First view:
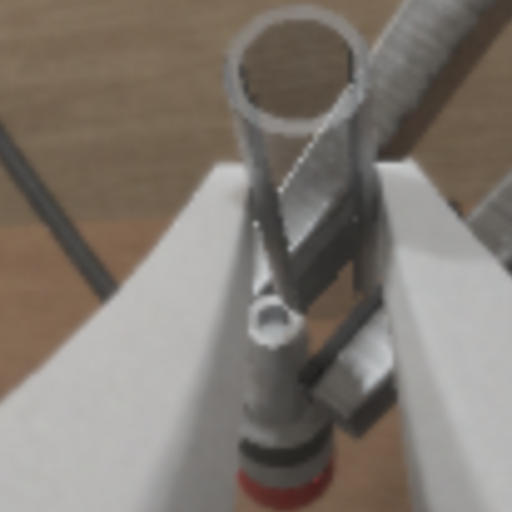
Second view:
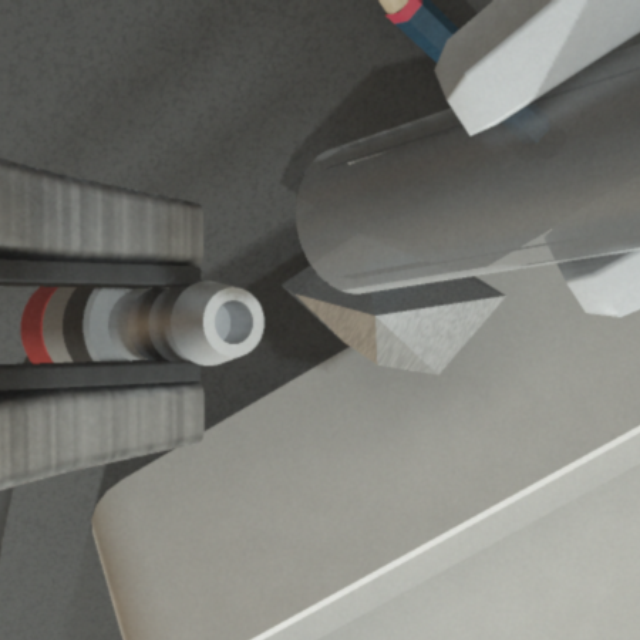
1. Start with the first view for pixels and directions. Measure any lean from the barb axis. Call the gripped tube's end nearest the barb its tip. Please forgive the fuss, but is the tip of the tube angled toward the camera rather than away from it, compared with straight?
No

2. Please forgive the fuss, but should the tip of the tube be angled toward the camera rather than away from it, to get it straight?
Yes

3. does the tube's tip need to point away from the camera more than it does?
no

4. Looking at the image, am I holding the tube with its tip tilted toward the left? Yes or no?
No

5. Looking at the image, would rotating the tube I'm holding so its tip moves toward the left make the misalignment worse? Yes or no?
No

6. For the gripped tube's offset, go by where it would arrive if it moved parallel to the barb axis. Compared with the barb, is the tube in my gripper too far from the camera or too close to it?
It's too close to the camera.

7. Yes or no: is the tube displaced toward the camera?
Yes

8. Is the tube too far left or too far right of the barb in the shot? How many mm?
Right, 6.6 mm

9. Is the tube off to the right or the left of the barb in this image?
The right
